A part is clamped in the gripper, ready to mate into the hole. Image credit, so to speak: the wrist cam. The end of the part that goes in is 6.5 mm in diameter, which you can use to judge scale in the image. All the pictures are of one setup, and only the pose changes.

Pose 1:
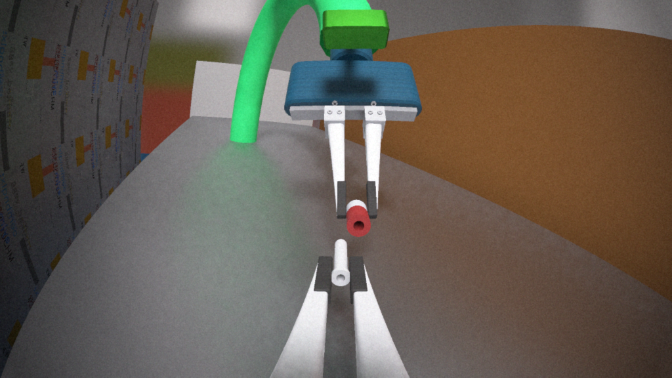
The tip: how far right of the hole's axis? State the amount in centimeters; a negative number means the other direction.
-1.15
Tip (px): [340, 244]
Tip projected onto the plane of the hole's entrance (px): [341, 225]

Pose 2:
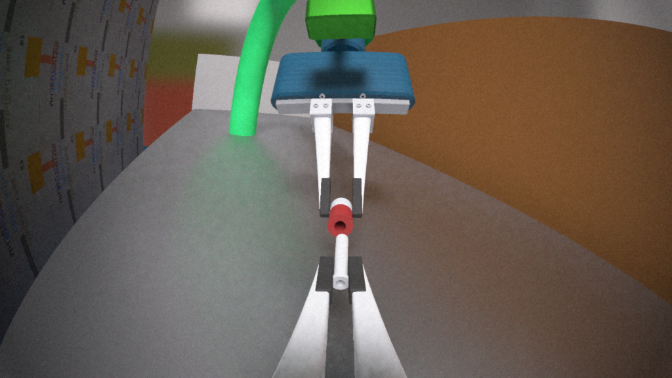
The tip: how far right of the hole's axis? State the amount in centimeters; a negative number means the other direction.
+0.15
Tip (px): [342, 238]
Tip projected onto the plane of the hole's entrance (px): [342, 223]

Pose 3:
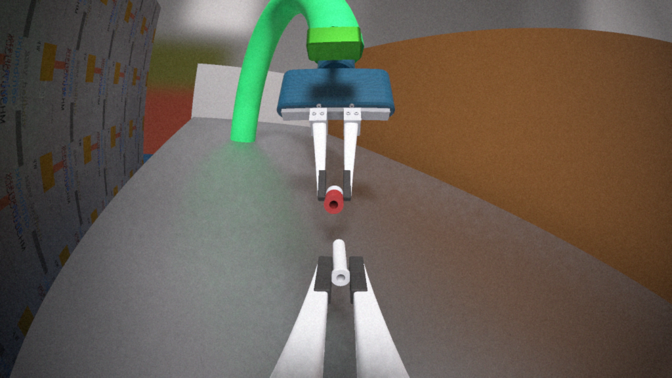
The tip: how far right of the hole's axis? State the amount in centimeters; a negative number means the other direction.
+0.47
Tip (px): [338, 244]
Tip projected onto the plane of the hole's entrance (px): [339, 205]

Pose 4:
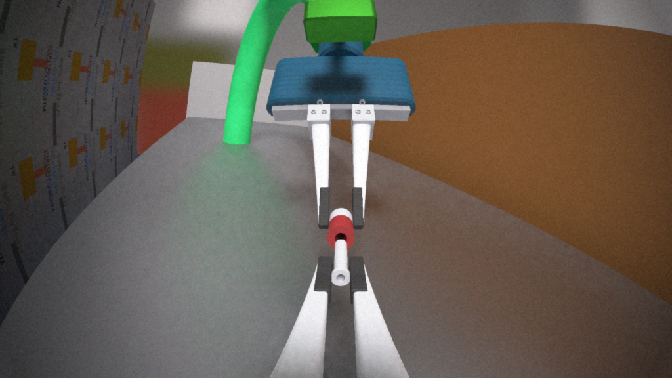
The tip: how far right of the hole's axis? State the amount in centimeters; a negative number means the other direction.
0.00
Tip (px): [340, 244]
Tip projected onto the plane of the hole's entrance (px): [340, 238]

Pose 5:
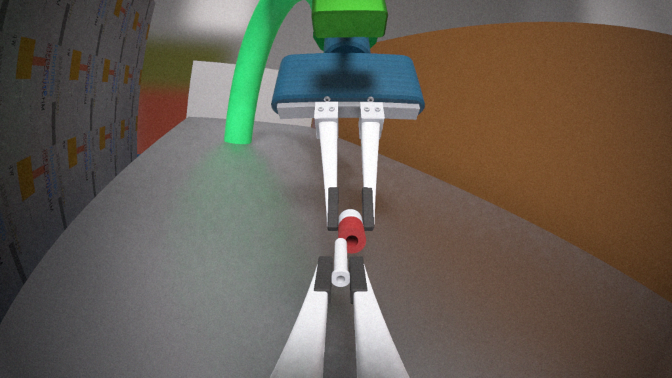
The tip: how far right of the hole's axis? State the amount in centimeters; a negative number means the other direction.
-0.62
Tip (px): [340, 243]
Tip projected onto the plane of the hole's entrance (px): [340, 242]
